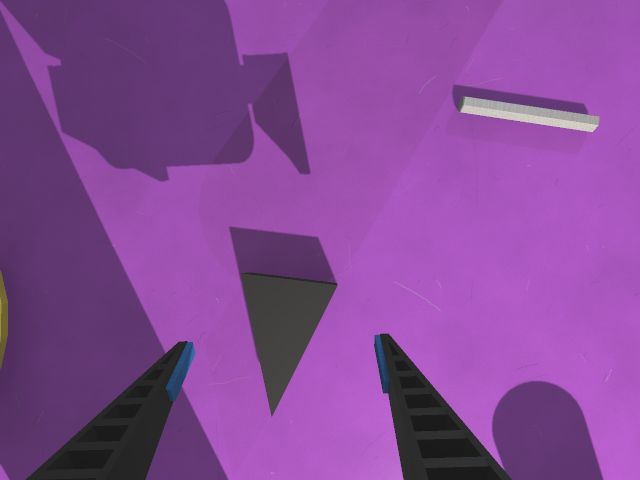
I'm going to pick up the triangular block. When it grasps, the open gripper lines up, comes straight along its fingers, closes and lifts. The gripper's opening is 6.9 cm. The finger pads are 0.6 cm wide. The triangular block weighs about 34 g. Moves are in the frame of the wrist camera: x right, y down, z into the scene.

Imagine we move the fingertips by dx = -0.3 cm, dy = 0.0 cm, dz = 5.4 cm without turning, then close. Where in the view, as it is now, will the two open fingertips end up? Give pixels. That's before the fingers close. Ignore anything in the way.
(222, 317) and (352, 312)

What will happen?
It's held firmly, and lifts cleanly.

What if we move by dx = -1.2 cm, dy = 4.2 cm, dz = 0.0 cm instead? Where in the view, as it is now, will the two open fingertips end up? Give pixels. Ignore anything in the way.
(162, 456) and (342, 450)

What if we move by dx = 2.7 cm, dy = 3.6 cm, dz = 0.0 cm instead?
(264, 441) and (444, 435)

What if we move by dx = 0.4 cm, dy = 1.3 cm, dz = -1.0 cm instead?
(195, 393) and (390, 386)

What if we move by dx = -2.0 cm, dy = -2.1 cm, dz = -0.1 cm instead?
(142, 292) and (321, 285)

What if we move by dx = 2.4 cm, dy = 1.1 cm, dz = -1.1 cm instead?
(252, 387) and (448, 381)

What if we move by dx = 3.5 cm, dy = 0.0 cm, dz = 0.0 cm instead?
(286, 347) and (466, 340)
